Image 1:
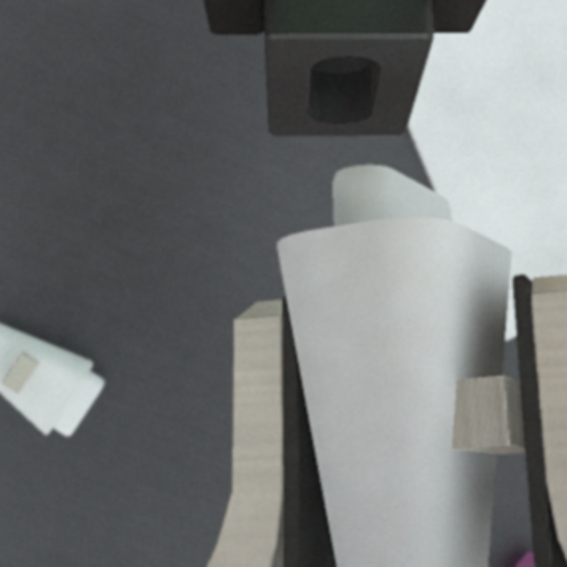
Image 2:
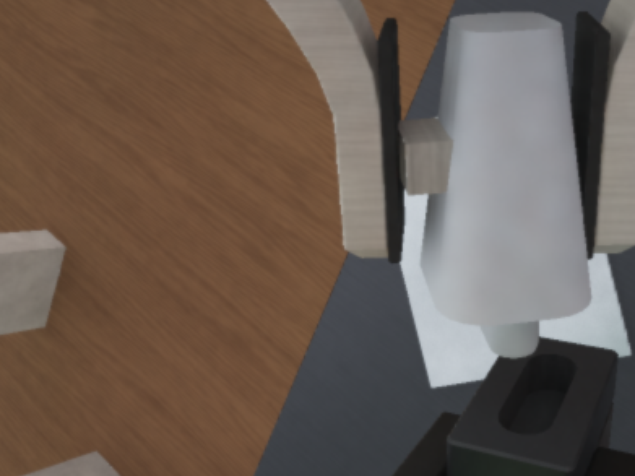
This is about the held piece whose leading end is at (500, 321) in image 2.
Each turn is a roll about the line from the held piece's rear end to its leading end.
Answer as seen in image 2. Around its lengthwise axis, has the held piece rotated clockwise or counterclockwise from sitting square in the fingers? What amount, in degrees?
counterclockwise, 10°
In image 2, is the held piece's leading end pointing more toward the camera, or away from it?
away
